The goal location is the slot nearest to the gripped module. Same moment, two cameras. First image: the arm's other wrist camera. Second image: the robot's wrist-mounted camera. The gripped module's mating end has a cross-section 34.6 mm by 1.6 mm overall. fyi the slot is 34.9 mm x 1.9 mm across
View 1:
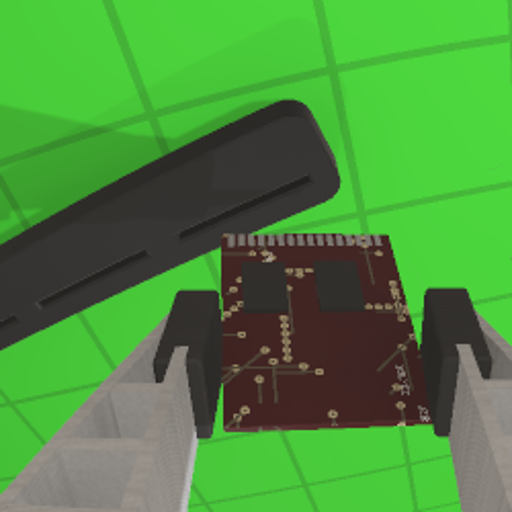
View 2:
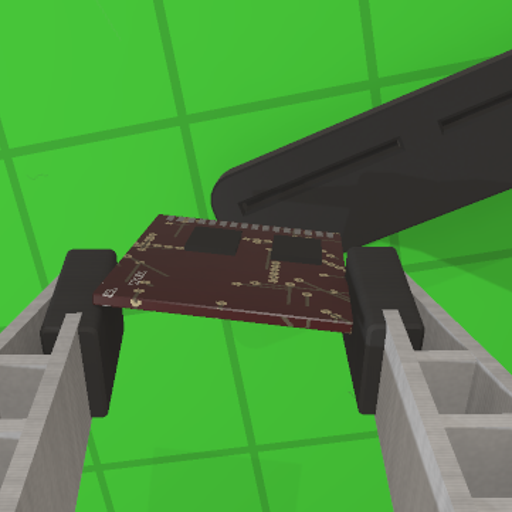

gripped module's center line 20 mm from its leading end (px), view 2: x=239, y=256
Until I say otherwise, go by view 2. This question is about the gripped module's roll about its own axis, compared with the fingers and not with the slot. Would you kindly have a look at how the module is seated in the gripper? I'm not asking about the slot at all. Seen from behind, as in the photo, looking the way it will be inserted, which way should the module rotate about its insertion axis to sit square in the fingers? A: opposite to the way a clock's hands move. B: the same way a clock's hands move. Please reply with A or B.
A
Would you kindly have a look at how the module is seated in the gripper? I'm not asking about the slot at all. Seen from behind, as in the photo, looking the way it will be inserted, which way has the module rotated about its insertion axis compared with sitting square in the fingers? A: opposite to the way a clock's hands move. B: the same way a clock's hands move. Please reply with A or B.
B
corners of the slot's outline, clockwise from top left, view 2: x=241, y=204, x=398, y=140, x=401, y=149, x=245, y=212
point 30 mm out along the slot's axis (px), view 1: x=245, y=298
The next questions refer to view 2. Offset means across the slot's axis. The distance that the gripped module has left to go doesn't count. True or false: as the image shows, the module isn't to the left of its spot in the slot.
False
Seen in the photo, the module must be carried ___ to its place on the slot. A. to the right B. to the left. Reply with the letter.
A
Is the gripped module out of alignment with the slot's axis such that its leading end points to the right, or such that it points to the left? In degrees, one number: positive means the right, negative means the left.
0
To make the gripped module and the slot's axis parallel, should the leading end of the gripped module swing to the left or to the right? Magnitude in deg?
0°
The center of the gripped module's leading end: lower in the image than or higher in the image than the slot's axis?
lower
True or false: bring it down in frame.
False
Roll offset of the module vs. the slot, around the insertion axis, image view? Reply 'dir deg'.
cw 29
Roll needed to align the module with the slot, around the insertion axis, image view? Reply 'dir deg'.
ccw 29
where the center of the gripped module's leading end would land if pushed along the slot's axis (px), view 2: x=256, y=205
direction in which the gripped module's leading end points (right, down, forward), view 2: [0.09, -0.35, 0.93]
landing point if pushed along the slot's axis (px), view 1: x=297, y=183
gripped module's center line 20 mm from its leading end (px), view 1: x=315, y=304
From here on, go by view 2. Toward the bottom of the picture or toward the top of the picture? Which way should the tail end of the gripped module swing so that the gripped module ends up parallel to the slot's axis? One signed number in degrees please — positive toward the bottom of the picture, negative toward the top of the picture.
1
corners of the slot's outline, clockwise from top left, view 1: x=175, y=236, x=307, y=177, x=311, y=183, x=179, y=241
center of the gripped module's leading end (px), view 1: x=305, y=236
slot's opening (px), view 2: x=319, y=177
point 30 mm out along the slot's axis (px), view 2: x=320, y=210
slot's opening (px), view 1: x=241, y=209
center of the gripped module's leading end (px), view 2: x=248, y=227
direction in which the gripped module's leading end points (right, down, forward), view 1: [-0.11, -0.75, 0.66]
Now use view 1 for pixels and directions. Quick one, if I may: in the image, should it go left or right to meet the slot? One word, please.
left
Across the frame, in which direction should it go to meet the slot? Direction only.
left
